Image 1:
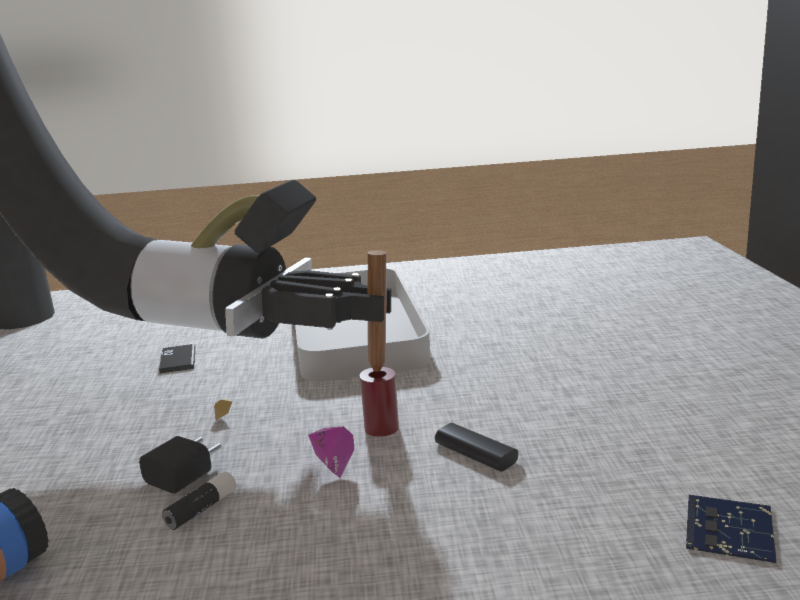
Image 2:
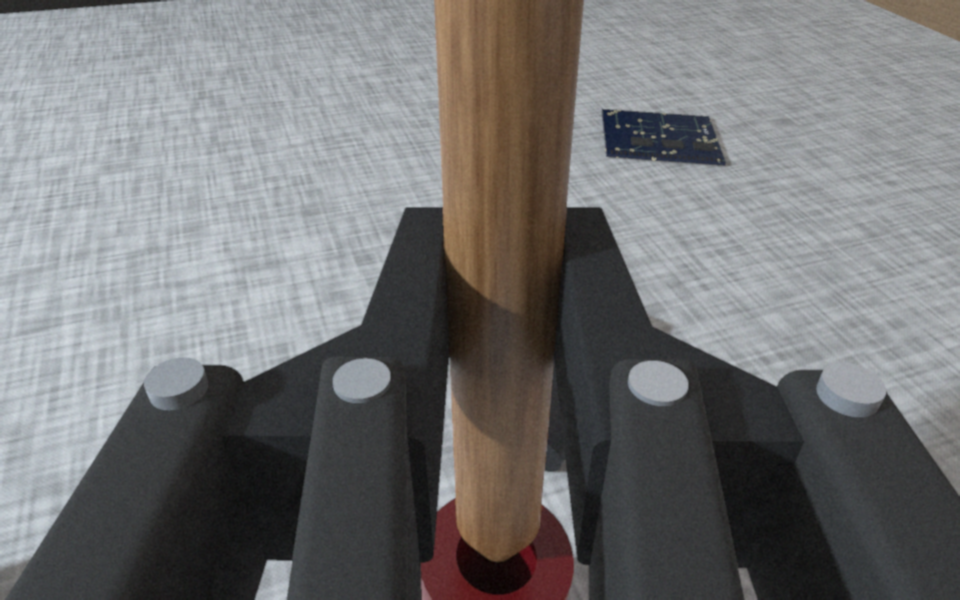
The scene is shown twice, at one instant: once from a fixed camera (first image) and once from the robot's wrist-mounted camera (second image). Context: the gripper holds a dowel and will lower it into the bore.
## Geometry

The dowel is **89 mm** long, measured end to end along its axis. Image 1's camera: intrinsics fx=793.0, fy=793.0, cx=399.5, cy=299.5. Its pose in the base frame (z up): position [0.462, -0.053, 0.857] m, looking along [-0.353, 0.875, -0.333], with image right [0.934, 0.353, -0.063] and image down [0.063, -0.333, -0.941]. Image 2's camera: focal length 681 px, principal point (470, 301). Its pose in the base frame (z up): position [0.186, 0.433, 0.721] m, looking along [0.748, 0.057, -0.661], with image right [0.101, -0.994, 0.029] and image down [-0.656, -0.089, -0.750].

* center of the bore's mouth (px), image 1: (377, 374)
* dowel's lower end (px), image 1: (376, 370)
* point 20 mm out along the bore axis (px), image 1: (375, 349)
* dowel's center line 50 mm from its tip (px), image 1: (376, 305)
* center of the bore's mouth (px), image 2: (496, 555)
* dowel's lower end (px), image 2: (497, 545)
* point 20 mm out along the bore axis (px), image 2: (503, 487)
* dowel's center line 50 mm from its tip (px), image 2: (502, 308)
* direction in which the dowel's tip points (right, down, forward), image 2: [0.01, 0.79, 0.61]
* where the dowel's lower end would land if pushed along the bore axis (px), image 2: (496, 556)
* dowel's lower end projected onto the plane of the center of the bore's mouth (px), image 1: (377, 374)
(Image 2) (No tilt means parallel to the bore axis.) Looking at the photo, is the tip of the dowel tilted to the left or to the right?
To the right.
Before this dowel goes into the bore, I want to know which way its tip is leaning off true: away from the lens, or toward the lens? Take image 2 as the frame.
Toward the lens
